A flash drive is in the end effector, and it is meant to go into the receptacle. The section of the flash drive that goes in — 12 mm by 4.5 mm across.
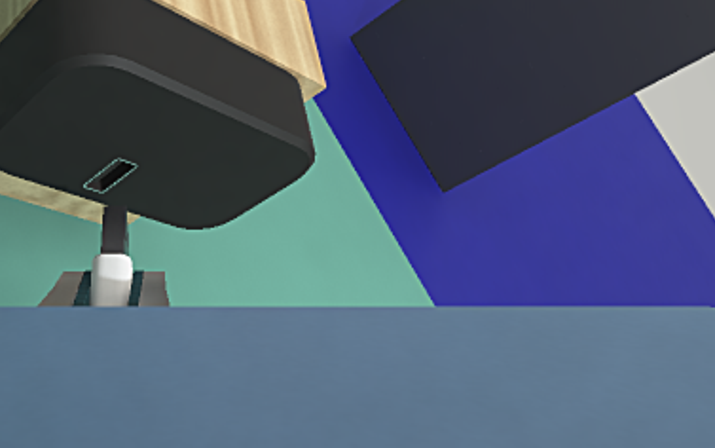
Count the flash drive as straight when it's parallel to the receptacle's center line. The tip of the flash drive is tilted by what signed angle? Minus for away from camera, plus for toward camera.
-3.7°

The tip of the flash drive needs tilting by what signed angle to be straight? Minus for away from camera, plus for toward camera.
+3.7°

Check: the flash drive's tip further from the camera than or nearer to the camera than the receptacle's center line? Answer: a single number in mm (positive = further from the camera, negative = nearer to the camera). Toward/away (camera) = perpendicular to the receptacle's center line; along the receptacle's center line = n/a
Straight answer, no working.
-0.9

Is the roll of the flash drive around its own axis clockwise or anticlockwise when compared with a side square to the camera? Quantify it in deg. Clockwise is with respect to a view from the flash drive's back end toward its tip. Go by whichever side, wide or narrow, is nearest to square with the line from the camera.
5.1° anticlockwise

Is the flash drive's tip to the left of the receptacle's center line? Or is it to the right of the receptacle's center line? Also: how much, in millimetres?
0.7 mm right

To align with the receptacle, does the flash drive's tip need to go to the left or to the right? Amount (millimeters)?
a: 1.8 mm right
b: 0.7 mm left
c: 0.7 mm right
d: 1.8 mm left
b

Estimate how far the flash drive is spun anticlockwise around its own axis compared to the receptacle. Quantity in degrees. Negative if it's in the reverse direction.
40.1

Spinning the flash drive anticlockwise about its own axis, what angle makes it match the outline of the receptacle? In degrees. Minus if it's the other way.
-40.1

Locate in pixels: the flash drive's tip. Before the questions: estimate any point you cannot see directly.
[116, 221]

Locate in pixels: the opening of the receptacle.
[109, 176]

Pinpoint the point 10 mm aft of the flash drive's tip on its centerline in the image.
[114, 263]

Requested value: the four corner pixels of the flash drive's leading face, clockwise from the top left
[103, 204], [126, 204], [129, 236], [107, 236]

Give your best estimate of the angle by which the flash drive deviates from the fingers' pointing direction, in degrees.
43.5

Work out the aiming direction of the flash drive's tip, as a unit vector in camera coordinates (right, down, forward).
[0.00, -0.83, 0.56]

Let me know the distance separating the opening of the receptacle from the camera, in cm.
16.9 cm

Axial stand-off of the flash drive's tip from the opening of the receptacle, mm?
11.5 mm

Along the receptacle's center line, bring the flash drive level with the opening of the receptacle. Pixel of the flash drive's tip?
[113, 173]
